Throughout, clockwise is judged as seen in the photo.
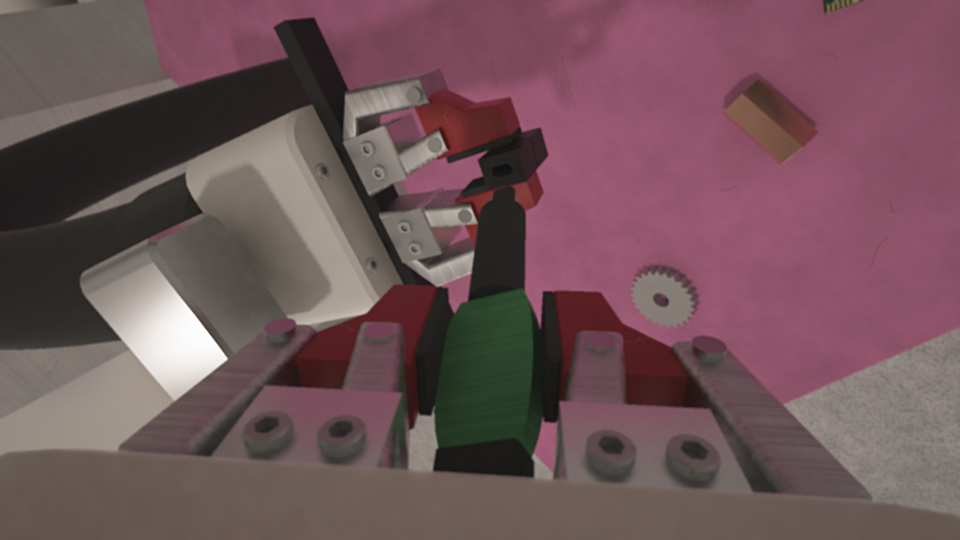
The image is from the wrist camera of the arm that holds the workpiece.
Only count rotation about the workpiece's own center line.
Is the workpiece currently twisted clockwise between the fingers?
no
